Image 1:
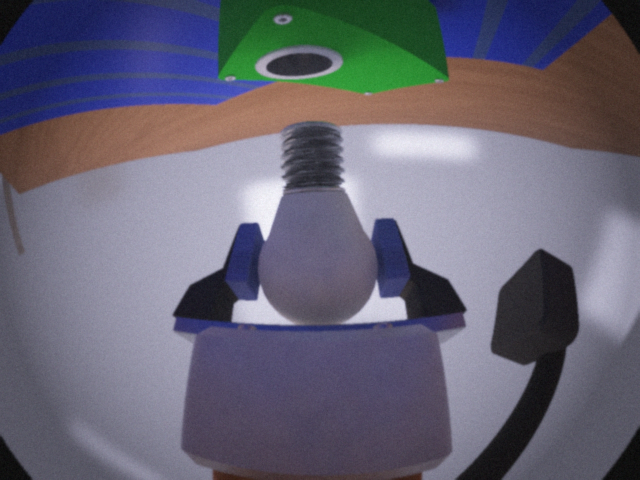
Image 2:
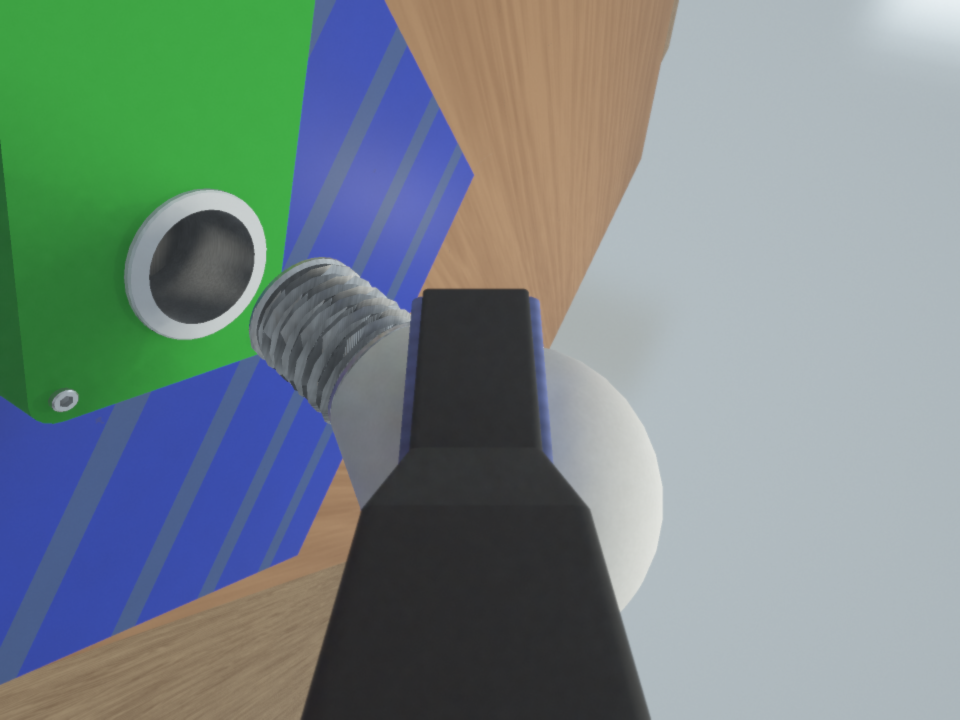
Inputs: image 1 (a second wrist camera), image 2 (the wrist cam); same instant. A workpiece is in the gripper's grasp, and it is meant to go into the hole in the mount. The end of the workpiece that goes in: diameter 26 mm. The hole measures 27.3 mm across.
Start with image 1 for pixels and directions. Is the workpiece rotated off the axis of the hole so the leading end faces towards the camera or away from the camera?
away
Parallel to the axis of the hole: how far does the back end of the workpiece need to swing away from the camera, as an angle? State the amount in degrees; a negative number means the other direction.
13.6
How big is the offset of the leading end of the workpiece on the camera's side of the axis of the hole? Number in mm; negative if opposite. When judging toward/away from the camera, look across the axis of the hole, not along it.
0.2
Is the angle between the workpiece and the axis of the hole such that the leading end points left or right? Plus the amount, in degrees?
1.1 degrees right
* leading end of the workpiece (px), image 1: [310, 131]
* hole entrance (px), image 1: [299, 66]
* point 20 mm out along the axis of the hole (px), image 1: [302, 110]
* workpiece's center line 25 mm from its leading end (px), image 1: [314, 192]
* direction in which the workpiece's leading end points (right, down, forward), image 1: [-0.05, -0.99, -0.13]
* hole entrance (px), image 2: [207, 268]
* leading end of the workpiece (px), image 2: [303, 309]
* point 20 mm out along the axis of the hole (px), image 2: [274, 301]
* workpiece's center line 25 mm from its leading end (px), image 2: [384, 379]
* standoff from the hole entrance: 29.4 mm
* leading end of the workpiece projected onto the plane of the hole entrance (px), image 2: [201, 260]
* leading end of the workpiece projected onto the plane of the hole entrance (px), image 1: [306, 65]
